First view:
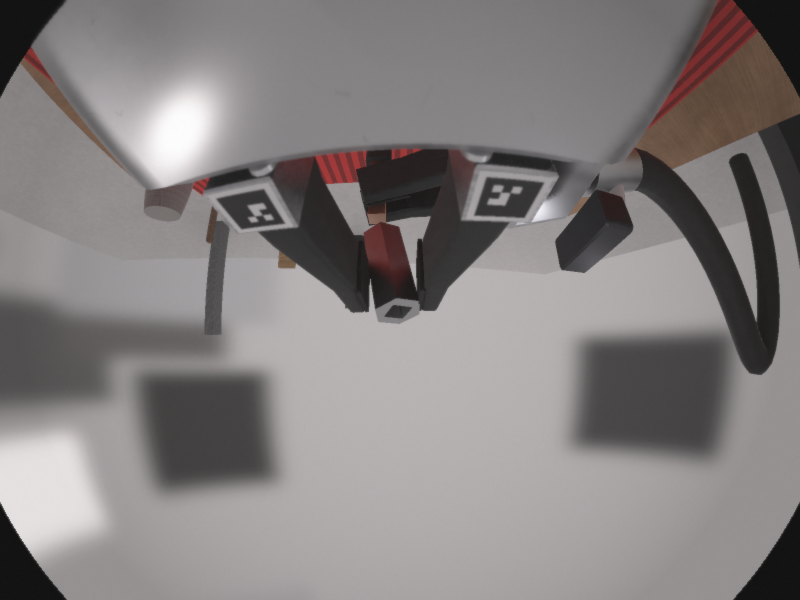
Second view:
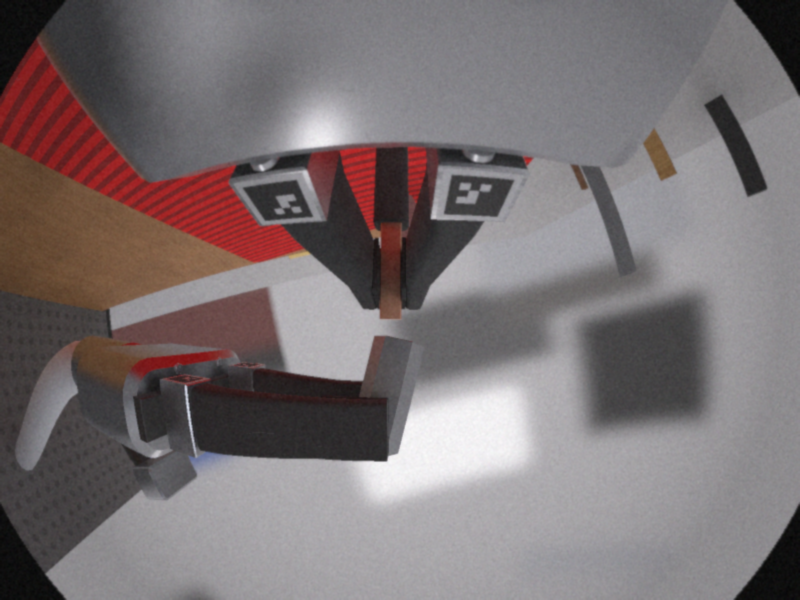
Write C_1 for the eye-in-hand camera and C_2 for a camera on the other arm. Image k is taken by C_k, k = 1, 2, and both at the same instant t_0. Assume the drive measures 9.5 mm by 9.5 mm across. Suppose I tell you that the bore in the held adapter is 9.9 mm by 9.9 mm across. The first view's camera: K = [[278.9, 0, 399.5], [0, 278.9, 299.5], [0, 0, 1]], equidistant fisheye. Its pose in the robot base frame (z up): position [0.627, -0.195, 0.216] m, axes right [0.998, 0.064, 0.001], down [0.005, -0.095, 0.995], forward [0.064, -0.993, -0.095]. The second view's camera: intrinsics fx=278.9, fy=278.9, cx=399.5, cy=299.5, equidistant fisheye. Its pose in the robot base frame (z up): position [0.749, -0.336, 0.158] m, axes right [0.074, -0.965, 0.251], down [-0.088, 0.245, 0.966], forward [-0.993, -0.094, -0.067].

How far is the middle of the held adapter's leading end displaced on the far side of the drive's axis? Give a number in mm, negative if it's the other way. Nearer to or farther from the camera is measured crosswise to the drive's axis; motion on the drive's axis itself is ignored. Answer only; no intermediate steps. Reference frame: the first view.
+3
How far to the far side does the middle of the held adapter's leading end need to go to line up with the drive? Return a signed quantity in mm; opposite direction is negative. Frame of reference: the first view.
-3
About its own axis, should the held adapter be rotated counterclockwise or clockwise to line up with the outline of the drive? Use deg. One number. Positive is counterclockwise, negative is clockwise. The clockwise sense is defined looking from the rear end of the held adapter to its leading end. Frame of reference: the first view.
+30
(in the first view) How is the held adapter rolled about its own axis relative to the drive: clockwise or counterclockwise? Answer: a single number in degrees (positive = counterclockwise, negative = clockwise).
-30
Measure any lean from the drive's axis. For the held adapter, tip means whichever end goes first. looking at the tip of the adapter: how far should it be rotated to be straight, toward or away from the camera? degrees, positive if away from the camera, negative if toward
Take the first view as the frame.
-14°
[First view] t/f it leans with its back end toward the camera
true
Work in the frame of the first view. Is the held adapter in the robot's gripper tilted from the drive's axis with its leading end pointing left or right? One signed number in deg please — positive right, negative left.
-8
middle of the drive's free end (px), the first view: (376, 218)
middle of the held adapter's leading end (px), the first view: (382, 236)
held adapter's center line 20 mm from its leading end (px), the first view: (387, 263)
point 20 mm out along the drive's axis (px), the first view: (376, 249)
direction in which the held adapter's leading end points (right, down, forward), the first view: [-0.18, -0.82, 0.54]
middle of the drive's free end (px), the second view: (390, 319)
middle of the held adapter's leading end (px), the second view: (399, 341)
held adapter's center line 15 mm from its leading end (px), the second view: (391, 374)
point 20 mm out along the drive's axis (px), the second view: (390, 363)
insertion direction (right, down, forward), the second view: [0.00, -1.00, 0.09]
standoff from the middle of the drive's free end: 10 mm
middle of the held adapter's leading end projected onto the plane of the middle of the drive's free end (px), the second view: (399, 319)
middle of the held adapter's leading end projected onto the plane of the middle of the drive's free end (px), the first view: (382, 222)
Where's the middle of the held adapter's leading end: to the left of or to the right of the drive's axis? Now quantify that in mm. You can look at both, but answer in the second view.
4 mm right
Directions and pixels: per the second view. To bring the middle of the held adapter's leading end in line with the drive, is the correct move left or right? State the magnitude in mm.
4 mm left
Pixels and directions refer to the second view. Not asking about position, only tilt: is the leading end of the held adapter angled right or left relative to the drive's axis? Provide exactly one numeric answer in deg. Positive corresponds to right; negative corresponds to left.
+13
